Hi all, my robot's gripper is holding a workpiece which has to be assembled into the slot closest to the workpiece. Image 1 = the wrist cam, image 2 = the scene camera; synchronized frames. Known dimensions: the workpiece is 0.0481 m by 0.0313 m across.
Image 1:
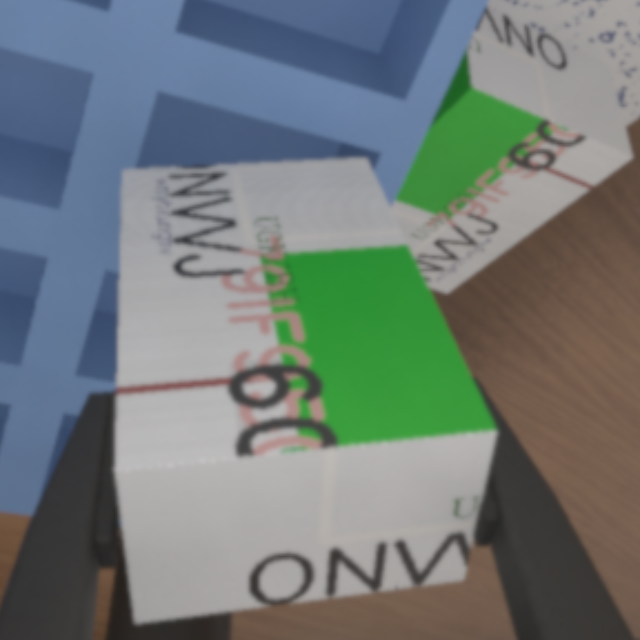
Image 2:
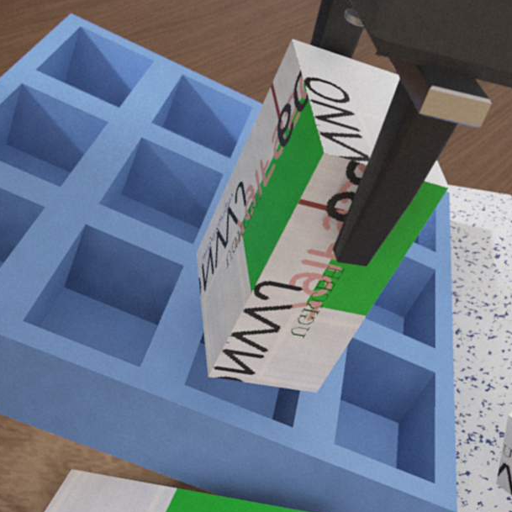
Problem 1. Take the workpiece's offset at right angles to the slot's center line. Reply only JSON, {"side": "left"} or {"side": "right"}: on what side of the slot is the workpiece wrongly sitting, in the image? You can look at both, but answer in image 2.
{"side": "left"}

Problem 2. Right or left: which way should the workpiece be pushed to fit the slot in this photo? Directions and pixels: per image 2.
It should be pushed to the right.

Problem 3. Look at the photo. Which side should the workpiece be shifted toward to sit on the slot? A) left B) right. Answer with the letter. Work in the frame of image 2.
B

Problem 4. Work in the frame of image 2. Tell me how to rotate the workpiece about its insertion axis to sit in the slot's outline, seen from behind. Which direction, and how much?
Clockwise, 18 degrees

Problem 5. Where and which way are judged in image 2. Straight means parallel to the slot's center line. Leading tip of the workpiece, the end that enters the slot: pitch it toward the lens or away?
Toward the lens

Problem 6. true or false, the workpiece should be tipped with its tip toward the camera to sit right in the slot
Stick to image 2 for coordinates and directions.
true

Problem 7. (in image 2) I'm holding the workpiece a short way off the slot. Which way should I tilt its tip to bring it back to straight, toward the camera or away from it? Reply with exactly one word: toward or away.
toward
